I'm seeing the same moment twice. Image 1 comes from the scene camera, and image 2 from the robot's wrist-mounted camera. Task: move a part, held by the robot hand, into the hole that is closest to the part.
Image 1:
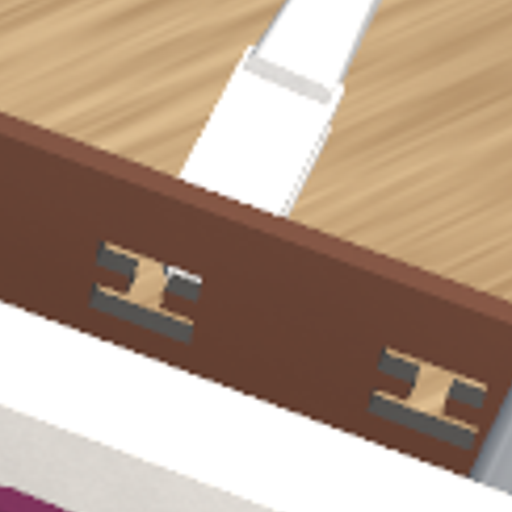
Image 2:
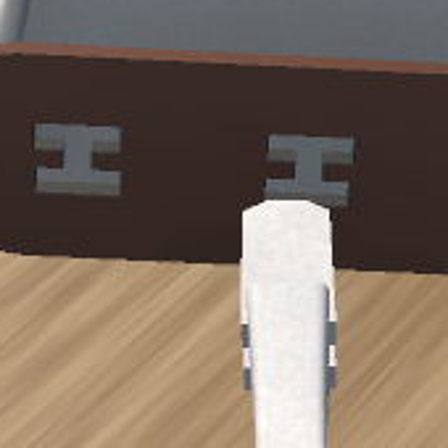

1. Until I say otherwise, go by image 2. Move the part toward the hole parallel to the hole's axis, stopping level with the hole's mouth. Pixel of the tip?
(285, 193)
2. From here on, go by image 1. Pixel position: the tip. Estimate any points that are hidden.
(192, 275)
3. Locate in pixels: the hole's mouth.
(154, 274)
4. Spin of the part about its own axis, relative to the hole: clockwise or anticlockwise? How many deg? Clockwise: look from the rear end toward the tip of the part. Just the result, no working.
Anticlockwise, 5 degrees
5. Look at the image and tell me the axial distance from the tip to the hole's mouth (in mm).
4.0 mm
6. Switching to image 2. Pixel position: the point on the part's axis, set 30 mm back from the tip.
(290, 406)
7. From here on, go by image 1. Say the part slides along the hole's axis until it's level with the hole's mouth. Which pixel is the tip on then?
(176, 306)
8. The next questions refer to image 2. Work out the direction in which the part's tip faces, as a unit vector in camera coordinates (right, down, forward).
[0.01, -0.62, 0.78]
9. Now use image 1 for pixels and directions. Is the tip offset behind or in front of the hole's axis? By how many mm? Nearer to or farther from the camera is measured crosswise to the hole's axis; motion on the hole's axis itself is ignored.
Behind, 2.8 mm
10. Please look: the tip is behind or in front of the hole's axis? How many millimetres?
Behind, 2.8 mm
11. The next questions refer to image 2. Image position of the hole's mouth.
(309, 171)
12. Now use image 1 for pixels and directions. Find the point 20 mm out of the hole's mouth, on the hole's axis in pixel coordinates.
(237, 117)
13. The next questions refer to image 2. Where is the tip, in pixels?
(285, 215)
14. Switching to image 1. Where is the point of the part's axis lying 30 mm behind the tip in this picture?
(314, 44)
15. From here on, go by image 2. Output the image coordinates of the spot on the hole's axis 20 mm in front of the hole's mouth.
(314, 288)
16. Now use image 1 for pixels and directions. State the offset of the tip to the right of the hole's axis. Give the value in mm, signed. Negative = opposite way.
3.1
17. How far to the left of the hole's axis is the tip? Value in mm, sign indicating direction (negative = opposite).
-3.1
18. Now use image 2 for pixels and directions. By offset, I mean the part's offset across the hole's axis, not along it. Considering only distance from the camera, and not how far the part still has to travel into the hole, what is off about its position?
It is too far from the camera
